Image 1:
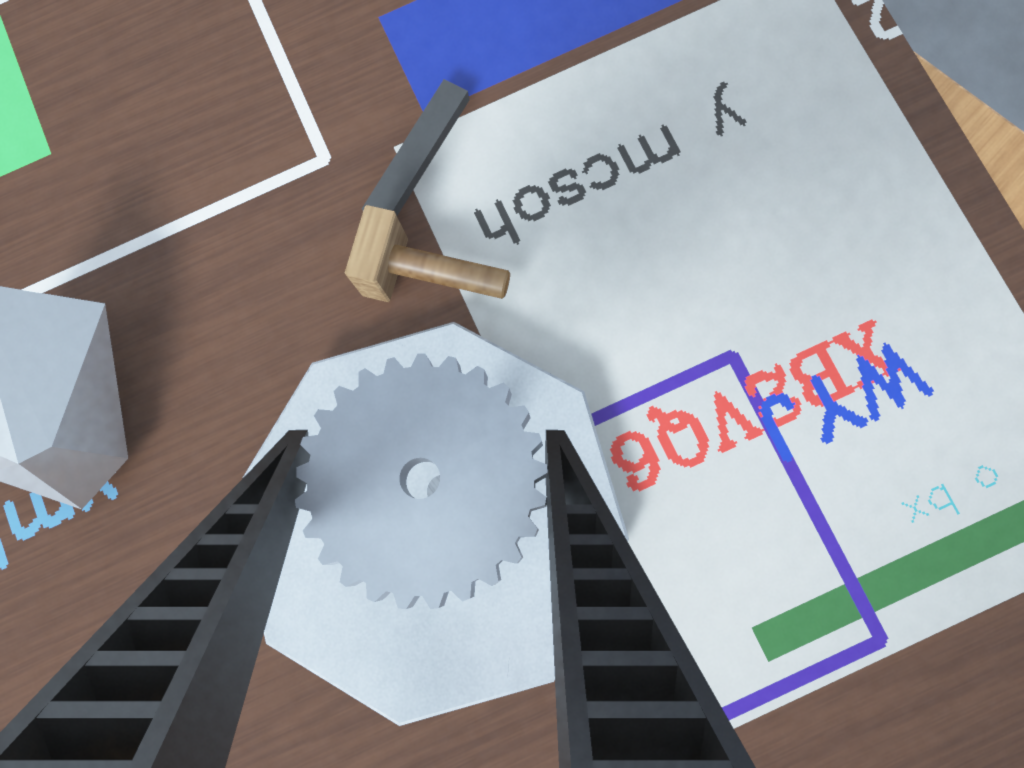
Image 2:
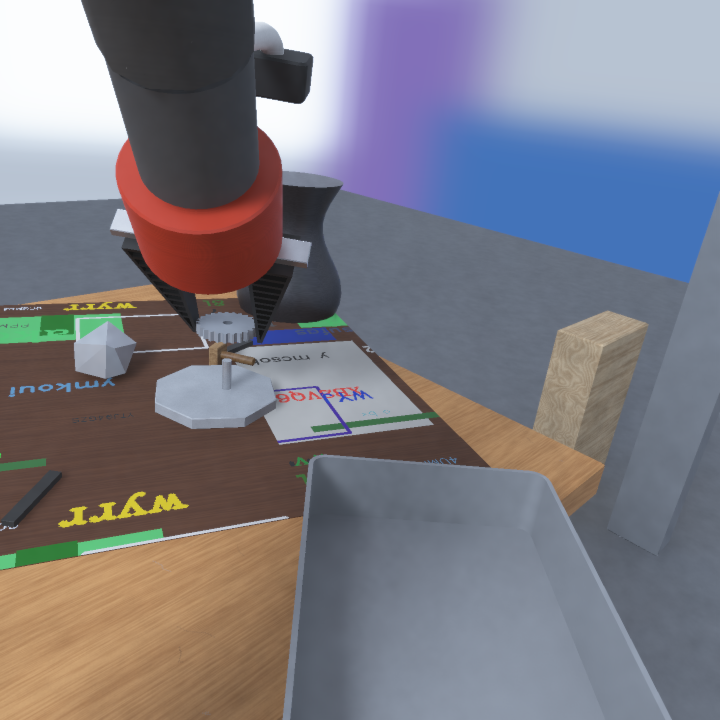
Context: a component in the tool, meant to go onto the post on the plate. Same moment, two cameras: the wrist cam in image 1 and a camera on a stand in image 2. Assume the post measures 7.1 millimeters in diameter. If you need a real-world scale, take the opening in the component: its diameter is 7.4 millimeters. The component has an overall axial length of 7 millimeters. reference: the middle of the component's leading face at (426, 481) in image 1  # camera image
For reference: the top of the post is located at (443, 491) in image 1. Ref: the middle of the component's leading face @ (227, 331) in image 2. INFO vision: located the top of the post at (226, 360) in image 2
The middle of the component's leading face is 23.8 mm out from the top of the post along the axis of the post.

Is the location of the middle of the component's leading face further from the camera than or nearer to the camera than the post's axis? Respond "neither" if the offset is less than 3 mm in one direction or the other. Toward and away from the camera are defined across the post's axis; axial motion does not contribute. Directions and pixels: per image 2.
neither
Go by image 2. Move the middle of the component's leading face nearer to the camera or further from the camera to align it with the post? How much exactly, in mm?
0.0 mm
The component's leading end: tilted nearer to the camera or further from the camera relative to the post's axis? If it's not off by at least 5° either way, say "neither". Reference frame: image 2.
neither
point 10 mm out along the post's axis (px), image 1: (436, 487)
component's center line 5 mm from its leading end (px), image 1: (421, 479)
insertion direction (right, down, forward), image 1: [0.06, 0.19, 0.98]
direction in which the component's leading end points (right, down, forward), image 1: [0.06, 0.19, 0.98]
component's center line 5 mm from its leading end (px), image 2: (227, 325)
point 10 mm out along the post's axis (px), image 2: (227, 348)
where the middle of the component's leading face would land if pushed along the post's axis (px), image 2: (227, 360)
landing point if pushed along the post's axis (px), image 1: (443, 491)
